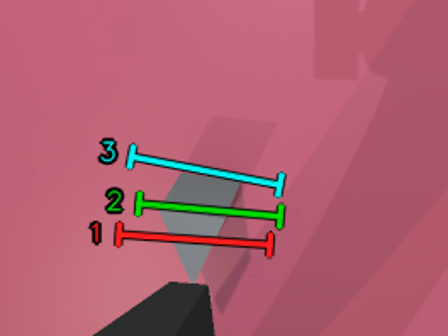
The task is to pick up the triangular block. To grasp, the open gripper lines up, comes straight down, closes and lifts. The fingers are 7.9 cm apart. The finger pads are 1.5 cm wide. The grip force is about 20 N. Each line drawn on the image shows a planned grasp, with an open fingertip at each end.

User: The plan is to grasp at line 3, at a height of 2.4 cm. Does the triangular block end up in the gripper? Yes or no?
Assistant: No
